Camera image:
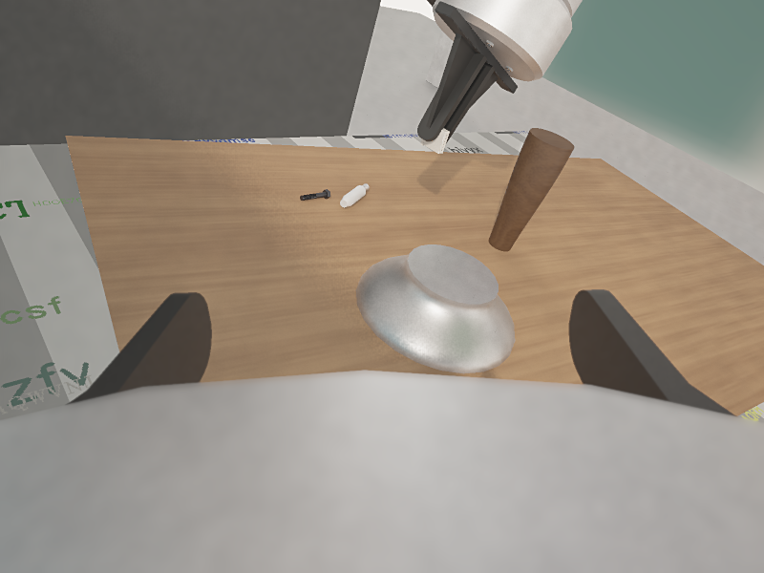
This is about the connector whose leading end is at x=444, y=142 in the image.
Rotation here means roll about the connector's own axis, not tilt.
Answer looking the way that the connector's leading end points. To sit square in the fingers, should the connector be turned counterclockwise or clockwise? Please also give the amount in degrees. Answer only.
24° counterclockwise
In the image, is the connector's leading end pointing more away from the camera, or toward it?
toward
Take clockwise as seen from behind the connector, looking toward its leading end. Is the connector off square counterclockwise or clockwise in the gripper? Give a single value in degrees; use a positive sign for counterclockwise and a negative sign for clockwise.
-24
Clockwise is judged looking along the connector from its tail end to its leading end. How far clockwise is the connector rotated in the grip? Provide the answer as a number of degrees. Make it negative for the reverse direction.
24
